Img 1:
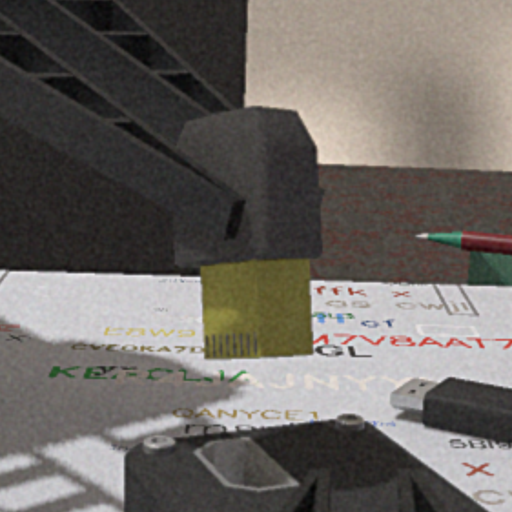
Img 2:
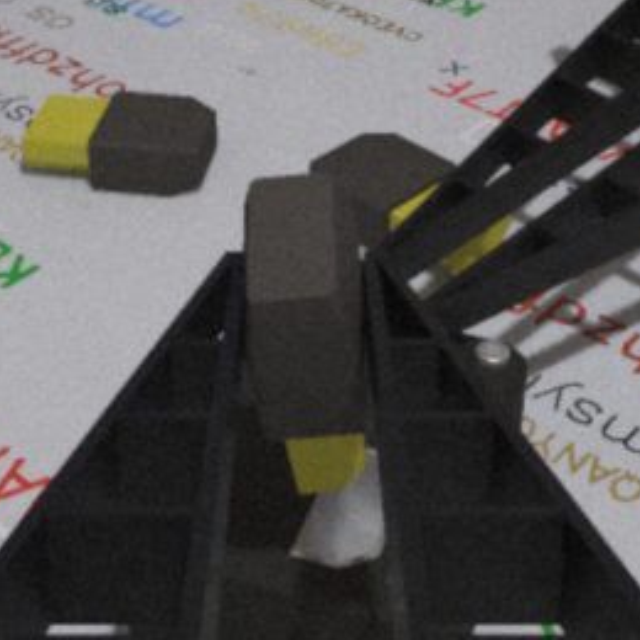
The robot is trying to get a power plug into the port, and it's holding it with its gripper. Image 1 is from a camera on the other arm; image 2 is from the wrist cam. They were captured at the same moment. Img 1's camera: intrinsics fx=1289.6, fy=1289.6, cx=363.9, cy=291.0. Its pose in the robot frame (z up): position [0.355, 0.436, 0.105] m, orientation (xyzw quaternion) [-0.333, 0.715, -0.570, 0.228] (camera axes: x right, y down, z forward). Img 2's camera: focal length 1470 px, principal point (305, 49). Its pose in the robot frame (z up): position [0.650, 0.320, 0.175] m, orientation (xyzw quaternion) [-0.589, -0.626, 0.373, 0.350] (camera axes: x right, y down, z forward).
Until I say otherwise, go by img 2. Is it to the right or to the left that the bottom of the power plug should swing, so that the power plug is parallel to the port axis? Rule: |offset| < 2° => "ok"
left

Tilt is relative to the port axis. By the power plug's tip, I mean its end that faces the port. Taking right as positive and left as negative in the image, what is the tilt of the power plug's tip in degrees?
6.8°

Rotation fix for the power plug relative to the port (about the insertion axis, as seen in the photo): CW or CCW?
CW

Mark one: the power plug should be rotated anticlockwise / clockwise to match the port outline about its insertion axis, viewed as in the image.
clockwise

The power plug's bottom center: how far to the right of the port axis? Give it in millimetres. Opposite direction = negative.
-3.3

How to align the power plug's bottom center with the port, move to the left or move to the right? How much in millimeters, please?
right, 3.3 mm

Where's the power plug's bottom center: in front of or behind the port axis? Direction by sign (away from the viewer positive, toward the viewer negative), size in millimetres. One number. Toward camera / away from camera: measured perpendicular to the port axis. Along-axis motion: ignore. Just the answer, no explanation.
-2.1

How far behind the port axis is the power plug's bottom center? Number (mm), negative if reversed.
-2.1

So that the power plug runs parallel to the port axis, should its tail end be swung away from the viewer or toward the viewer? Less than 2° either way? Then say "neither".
away

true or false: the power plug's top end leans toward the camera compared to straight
true
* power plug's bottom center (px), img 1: (252, 358)
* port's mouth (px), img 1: (241, 464)
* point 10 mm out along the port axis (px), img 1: (243, 404)
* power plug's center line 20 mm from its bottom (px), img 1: (246, 231)
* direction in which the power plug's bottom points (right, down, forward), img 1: [0.05, 1.00, -0.03]
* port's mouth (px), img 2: (355, 505)
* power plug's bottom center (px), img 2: (331, 423)
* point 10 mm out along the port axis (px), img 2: (357, 449)
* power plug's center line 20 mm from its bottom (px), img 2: (311, 332)
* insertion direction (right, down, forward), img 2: [0.00, 0.88, 0.48]
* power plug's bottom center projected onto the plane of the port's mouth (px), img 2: (330, 517)
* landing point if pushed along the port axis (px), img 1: (249, 455)
